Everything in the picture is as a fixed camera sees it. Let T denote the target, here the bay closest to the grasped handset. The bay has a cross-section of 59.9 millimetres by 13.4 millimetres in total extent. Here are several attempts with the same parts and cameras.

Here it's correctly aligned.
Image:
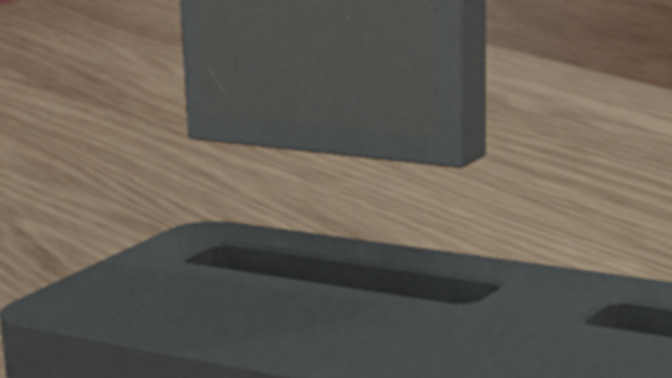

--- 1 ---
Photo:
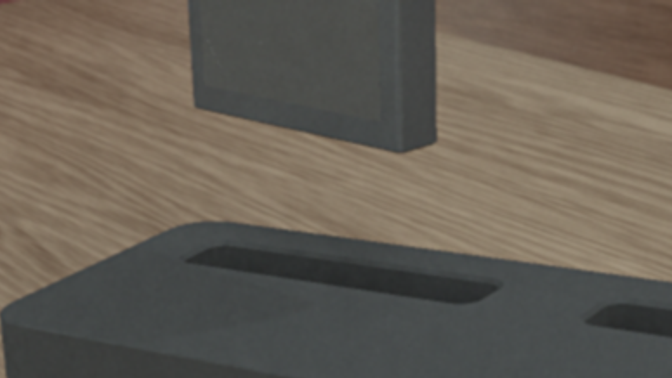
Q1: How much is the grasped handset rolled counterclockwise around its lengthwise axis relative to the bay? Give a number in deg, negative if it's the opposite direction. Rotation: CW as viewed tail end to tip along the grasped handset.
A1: -16.2
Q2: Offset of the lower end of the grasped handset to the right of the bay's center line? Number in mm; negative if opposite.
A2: -4
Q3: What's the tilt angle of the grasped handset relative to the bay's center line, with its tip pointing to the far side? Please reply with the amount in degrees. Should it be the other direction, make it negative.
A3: 0.0
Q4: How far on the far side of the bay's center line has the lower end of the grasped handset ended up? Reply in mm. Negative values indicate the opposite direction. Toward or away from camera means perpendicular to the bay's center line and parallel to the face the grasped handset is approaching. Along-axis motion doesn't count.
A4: 9
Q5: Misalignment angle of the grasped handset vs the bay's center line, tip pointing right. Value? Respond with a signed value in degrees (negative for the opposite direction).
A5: 0.0
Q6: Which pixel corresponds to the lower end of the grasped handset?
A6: (308, 125)
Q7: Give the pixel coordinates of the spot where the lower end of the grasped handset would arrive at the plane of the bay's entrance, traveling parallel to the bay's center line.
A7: (313, 256)
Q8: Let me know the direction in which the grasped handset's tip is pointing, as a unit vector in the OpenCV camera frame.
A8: [0.08, 0.92, 0.38]

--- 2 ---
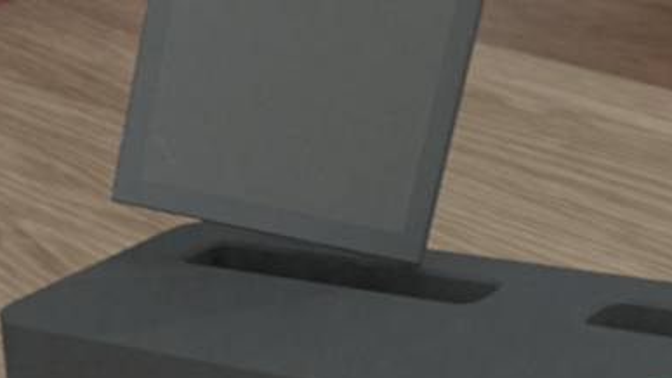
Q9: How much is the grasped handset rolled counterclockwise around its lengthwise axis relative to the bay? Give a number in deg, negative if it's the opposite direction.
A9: 28.1
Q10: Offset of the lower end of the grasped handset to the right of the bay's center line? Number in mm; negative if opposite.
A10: -12
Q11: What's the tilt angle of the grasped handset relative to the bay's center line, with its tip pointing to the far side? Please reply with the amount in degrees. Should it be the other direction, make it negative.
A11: -6.5
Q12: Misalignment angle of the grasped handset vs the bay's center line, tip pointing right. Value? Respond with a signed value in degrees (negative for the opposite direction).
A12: -14.2
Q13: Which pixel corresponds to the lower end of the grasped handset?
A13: (266, 229)
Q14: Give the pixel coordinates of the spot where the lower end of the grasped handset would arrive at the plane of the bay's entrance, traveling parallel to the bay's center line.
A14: (268, 274)
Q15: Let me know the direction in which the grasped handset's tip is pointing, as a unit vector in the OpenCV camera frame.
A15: [-0.18, 0.94, 0.30]

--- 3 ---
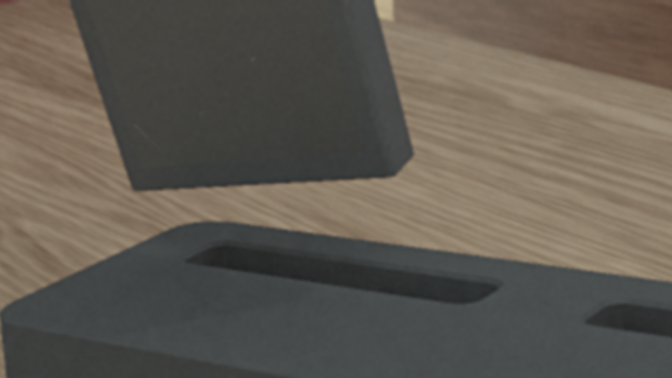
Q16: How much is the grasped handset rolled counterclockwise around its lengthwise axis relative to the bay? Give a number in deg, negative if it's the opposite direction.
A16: 3.4
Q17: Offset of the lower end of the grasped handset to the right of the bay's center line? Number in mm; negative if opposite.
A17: -11
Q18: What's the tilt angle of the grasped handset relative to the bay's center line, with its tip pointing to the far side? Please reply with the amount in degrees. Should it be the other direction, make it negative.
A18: 6.7
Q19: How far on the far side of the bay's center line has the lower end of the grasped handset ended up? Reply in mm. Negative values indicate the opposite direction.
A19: 9
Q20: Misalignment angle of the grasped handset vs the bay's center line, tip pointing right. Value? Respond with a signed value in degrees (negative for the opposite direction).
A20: 13.0
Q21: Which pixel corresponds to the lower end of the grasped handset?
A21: (268, 174)
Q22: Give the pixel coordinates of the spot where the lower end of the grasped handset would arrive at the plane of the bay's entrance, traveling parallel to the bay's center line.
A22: (271, 258)
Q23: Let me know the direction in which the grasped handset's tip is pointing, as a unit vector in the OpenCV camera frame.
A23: [0.31, 0.84, 0.45]

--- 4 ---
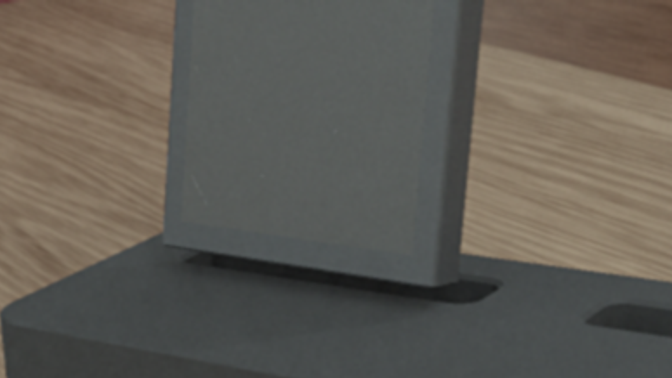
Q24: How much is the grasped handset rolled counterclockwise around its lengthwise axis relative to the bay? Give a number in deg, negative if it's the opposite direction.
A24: 0.3
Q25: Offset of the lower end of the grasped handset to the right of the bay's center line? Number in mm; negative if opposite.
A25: -5
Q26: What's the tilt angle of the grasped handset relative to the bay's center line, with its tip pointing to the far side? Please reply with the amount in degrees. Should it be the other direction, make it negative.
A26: -9.0
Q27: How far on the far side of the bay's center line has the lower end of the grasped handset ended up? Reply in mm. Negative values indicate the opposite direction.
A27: -7
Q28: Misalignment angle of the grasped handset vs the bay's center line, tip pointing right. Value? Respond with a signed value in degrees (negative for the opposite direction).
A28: -6.3
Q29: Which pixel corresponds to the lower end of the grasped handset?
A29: (304, 263)
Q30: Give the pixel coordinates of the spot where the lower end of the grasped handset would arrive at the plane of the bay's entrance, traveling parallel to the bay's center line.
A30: (304, 284)
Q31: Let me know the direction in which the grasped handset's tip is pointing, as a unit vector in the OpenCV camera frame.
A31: [-0.05, 0.97, 0.25]

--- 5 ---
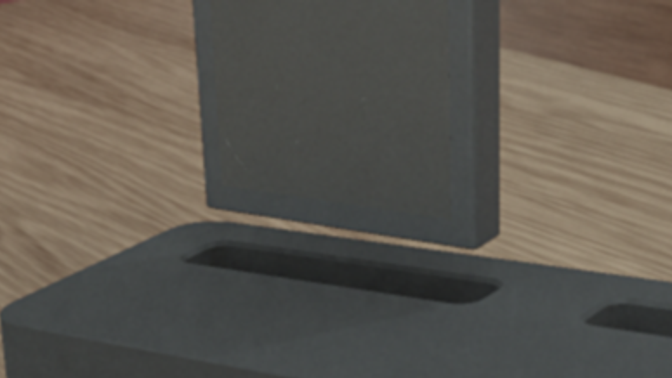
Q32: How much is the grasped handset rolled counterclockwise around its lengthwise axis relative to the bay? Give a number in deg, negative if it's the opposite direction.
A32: -1.3
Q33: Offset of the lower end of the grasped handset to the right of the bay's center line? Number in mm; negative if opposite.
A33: 2
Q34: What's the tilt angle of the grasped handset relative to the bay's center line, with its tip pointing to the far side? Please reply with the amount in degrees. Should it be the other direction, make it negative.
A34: 2.3
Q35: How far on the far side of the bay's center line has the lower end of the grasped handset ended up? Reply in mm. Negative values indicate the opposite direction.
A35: -1
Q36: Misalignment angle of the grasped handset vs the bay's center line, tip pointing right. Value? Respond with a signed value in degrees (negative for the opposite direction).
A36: 0.4
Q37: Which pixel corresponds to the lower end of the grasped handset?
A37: (347, 221)
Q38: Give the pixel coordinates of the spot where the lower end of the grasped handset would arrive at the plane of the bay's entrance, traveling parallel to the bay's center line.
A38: (348, 271)
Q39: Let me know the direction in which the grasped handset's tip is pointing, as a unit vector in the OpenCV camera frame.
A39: [0.09, 0.90, 0.42]

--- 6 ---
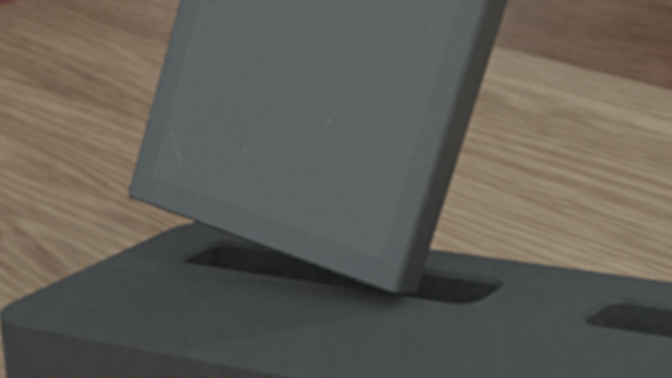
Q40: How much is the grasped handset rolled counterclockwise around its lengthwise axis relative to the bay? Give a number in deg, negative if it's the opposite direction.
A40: 3.2
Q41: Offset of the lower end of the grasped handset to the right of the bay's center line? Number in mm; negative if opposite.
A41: -12
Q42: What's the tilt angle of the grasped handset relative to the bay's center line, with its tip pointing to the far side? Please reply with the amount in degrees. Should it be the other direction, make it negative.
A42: -8.7
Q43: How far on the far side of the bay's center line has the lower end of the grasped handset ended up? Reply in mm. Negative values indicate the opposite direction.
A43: -5
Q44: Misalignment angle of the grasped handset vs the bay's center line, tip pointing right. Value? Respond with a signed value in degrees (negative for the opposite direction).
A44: -18.6
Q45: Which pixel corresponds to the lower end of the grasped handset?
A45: (267, 243)
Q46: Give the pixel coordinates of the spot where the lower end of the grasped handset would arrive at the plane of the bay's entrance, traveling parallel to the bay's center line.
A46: (268, 282)
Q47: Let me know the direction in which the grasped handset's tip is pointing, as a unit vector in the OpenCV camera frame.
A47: [-0.25, 0.93, 0.26]

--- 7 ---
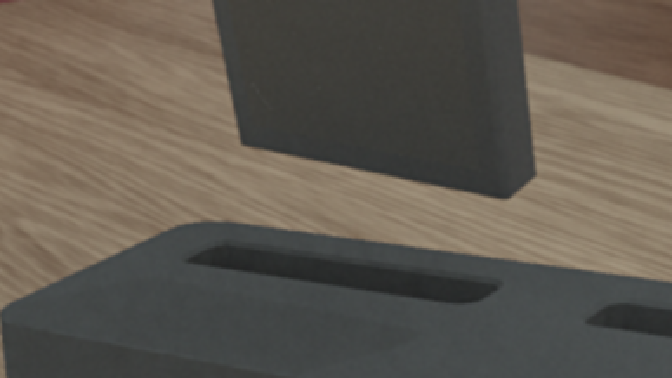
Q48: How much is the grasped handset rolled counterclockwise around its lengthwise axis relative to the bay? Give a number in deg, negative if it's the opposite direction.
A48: -6.9
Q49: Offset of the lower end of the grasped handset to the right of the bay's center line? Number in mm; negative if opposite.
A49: 8
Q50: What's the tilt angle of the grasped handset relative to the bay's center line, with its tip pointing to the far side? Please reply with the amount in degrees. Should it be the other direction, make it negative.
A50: 13.1
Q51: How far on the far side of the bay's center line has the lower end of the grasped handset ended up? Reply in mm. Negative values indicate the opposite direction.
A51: -10
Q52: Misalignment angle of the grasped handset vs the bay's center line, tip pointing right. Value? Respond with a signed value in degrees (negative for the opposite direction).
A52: 6.9
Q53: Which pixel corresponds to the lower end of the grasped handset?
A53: (381, 160)
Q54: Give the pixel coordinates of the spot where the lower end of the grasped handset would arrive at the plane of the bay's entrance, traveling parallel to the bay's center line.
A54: (384, 287)
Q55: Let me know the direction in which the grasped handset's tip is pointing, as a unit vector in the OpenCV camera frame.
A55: [0.22, 0.80, 0.56]
